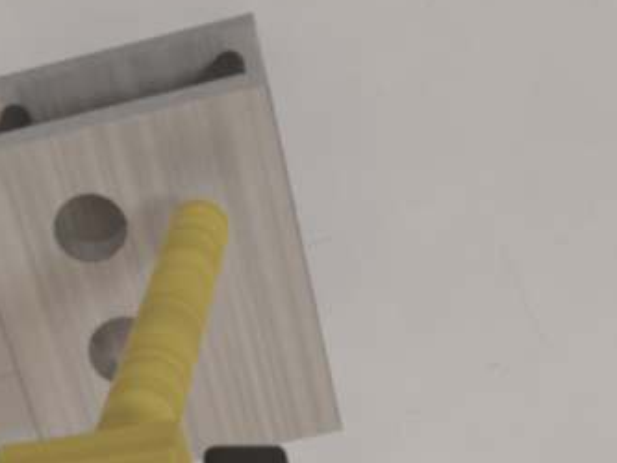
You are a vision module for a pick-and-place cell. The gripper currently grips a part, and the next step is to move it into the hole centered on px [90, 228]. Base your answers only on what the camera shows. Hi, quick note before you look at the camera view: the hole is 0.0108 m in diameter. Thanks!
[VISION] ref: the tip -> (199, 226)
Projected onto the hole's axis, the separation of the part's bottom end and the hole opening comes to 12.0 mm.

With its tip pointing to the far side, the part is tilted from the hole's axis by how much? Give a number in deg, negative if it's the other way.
0
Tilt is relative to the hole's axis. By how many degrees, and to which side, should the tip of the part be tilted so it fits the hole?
8° to the left
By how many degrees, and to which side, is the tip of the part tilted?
8° to the right
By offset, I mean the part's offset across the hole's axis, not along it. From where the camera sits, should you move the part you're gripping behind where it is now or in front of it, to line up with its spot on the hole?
Behind
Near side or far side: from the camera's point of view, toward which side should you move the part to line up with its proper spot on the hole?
Far side
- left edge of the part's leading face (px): (170, 224)
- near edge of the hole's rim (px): (91, 193)
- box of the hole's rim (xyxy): [53, 193, 127, 262]
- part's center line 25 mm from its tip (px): (175, 303)
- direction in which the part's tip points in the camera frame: [0.15, -0.49, 0.86]
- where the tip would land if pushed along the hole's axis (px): (197, 195)
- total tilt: 8 deg
